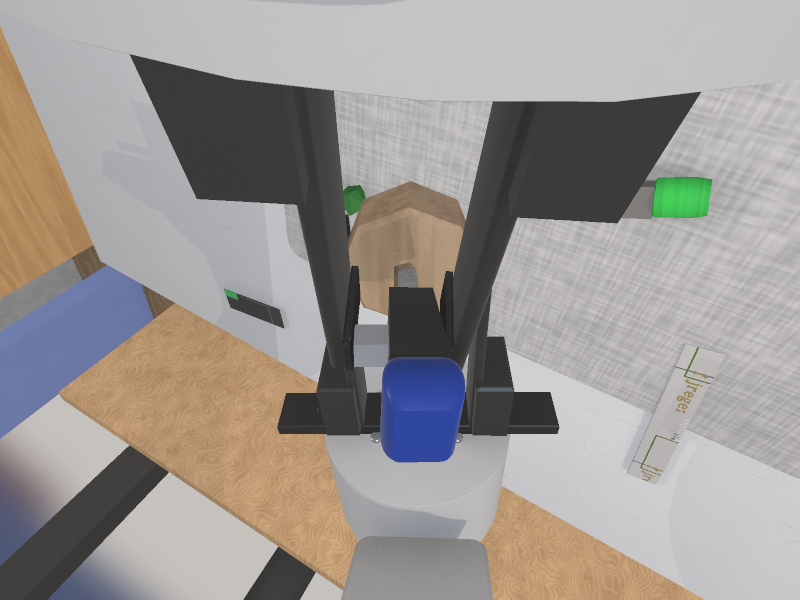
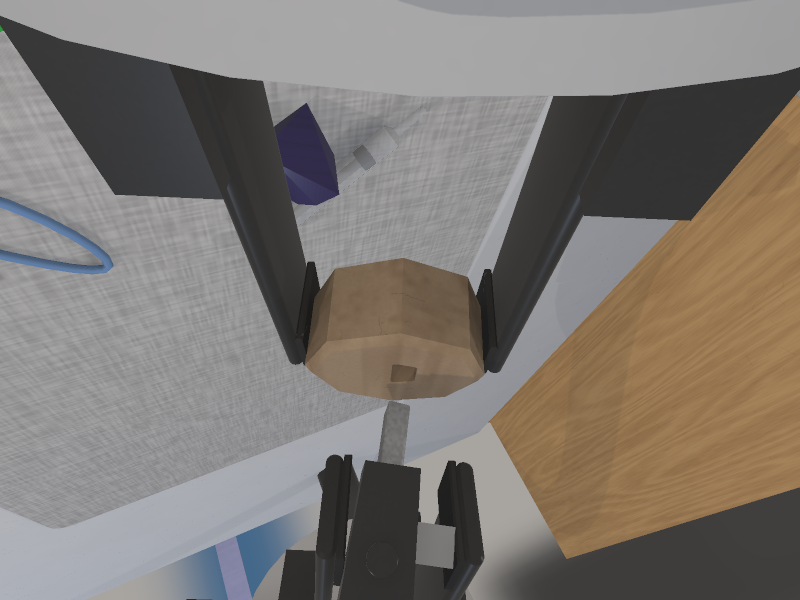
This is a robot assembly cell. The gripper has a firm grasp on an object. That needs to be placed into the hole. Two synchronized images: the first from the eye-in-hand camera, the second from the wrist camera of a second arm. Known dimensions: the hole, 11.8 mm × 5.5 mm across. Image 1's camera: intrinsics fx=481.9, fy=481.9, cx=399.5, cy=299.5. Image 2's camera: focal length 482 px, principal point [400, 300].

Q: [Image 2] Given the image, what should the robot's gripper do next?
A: Tilt the object's tail end 5° right, pivoting on its tip. Turn it 3° counterclockwise, as seen from its tail end. Shift the object 0.11 cm right and 0.36 cm to the near side. Then push it straight in.
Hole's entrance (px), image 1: [403, 278]
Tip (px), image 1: [405, 282]
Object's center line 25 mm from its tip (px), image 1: [412, 342]
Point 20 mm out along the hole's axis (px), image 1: [401, 322]
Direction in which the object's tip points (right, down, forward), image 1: [-0.06, -0.61, 0.79]
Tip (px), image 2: [397, 408]
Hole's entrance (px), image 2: [403, 374]
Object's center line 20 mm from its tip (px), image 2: [384, 505]
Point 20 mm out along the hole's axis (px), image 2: [400, 468]
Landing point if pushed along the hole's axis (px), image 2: [398, 379]
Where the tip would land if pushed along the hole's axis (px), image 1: [406, 268]
